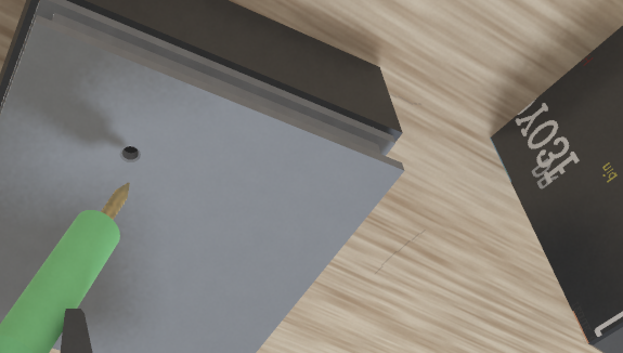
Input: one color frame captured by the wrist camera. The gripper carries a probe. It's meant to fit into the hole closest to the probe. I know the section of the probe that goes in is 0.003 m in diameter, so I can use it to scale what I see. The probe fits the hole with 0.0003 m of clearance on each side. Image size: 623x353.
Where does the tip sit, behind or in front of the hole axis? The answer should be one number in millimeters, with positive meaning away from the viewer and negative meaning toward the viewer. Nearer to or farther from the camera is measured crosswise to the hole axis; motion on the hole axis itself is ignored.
0.1

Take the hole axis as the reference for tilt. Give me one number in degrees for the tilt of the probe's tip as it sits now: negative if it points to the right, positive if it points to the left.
-19°

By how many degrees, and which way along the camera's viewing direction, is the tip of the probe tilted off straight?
2° away from the camera

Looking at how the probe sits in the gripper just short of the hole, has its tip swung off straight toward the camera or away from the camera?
Its tip has swung 2° away from the camera.

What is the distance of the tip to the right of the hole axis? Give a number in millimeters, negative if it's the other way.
0.1

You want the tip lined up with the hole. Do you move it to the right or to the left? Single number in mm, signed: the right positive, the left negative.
-0.1

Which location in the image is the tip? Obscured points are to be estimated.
(128, 183)

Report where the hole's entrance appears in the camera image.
(130, 154)

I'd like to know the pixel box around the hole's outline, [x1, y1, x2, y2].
[122, 147, 138, 161]

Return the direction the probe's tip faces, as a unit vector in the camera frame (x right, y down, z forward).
[0.32, -0.61, 0.73]

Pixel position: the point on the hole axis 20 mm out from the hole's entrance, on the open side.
(126, 213)

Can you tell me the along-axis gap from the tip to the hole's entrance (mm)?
10.0

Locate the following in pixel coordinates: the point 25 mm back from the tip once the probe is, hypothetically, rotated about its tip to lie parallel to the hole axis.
(123, 265)

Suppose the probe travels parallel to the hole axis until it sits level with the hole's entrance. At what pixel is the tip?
(130, 154)

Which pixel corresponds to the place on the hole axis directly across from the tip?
(128, 182)
